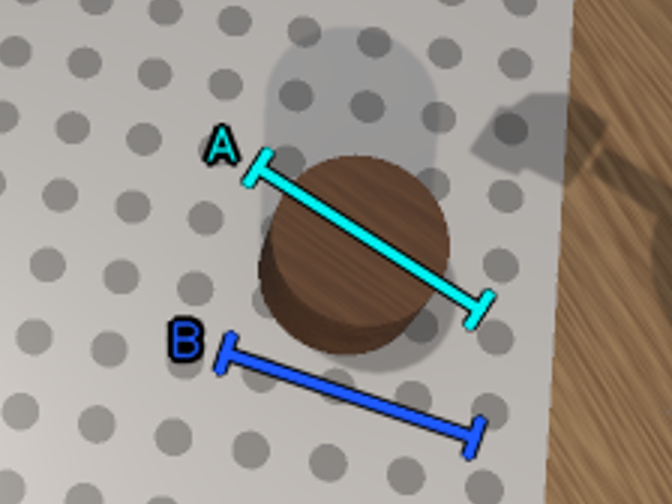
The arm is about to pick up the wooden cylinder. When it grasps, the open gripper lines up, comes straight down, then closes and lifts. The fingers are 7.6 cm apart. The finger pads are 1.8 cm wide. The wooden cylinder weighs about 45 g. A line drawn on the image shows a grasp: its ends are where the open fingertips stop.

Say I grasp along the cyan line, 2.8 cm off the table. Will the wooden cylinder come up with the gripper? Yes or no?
Yes
